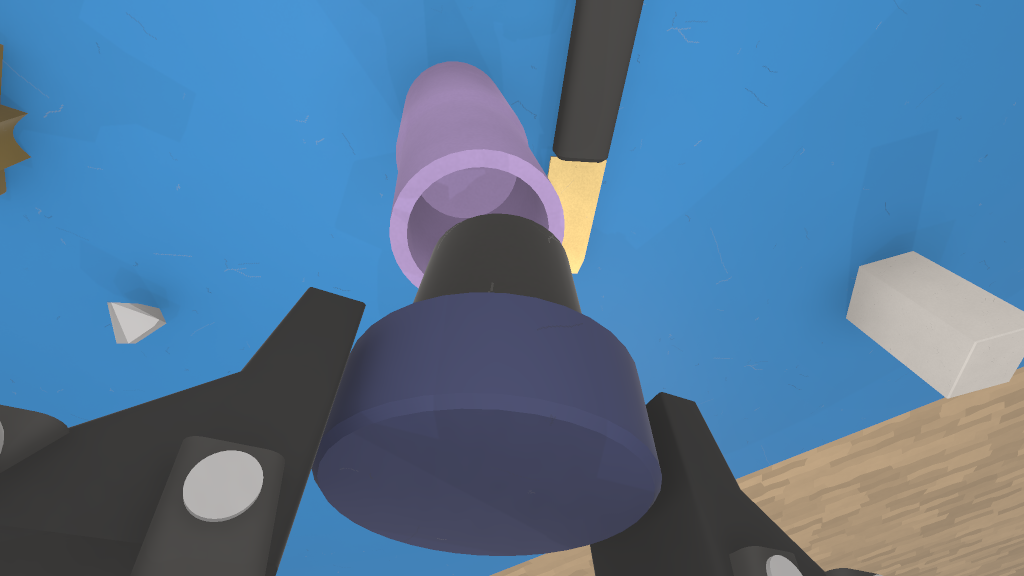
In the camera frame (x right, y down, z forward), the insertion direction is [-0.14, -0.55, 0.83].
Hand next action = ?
Tilt the gripped plug's back end 11° right and 7° towards the camera, pivoting on its leading end. Shift the gripped plug 2.4 mm left and 1.4 mm towards the camera. Then guide it straight in.

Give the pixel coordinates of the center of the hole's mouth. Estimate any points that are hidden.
x=479, y=236

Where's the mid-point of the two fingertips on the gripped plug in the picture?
x=492, y=400

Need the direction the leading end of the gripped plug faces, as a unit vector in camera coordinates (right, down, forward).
[0.03, -0.67, 0.75]

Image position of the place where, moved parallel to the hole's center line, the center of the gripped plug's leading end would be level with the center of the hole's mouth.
x=491, y=239

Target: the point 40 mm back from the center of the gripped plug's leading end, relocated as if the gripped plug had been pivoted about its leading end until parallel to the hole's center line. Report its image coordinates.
x=545, y=455

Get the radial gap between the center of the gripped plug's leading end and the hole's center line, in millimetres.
2.8 mm
